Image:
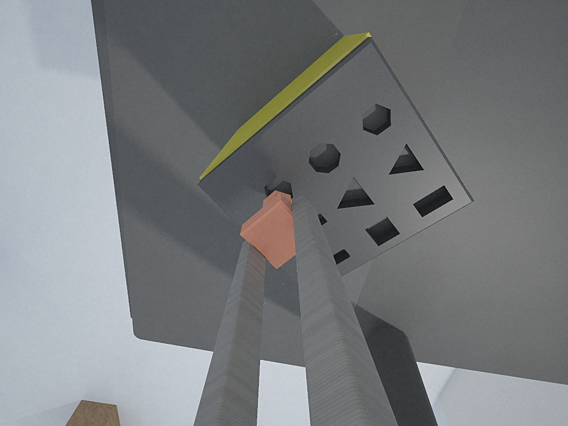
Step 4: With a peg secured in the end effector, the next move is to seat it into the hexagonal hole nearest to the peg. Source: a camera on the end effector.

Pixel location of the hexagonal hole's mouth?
(278, 192)
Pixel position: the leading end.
(278, 204)
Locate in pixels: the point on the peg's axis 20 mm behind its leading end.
(278, 222)
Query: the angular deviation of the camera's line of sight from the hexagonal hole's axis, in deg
25
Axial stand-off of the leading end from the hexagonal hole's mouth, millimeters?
12.3 mm
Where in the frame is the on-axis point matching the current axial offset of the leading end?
(276, 202)
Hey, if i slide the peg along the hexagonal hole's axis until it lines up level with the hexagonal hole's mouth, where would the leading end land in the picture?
(280, 194)
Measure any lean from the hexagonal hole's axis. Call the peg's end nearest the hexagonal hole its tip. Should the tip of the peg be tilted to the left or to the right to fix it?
The tip should be tilted to the right.
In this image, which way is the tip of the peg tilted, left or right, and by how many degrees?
Left, 4 degrees
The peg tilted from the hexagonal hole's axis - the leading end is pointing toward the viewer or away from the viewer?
Away
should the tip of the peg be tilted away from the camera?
no
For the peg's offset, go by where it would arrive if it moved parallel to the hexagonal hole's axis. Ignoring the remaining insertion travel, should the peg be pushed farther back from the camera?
No.
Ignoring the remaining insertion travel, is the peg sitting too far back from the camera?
Yes.
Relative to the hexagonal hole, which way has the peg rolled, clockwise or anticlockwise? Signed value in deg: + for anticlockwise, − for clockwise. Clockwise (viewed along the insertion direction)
2
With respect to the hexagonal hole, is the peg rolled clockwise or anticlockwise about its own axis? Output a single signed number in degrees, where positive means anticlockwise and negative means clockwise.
2
